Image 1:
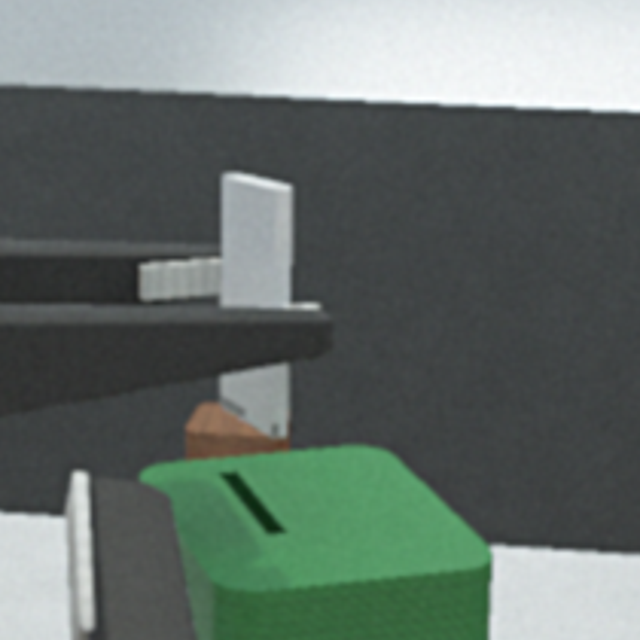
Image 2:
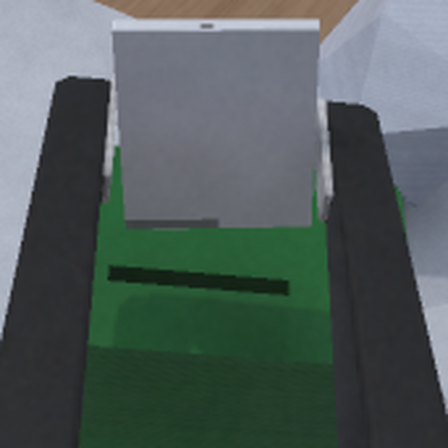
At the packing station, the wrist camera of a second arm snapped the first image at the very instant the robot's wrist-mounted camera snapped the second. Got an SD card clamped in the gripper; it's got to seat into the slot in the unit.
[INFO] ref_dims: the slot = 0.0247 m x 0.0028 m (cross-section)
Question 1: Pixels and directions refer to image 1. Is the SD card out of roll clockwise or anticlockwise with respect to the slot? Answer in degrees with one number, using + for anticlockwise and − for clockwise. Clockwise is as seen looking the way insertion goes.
1

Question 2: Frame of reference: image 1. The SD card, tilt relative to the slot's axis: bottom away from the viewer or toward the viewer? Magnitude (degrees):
8° toward

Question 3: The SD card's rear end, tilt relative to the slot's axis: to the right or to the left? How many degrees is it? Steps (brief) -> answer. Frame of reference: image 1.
Bottom at (252,421)
30 mm back along its center line: (255,196)
If it were straight, that would be at (253,201)
The difference has a component of 2.6 px to the right
At about 7.71 px/mm, that's 2.6 / 7.71 = 0.3 mm
Its rear end leans asin(0.3 / 30) = 1° that way, so its bottom points to the left
Final answer: 1° right
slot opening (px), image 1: (251,501)
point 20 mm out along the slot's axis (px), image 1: (252,360)
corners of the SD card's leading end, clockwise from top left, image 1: (220,407), (234,406), (286,437), (271,438)
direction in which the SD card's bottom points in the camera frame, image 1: [-0.01, 0.98, 0.20]
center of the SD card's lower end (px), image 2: (218,223)
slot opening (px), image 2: (199,280)
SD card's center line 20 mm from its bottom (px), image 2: (217,104)
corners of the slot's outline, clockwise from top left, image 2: (109,265), (288,280), (289,295), (107,280)
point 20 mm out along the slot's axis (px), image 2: (218,177)
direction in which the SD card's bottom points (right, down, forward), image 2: [-0.04, 0.78, 0.62]
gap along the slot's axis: 11.8 mm
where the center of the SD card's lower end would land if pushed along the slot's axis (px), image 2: (207,282)
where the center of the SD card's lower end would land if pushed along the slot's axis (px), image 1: (251,504)
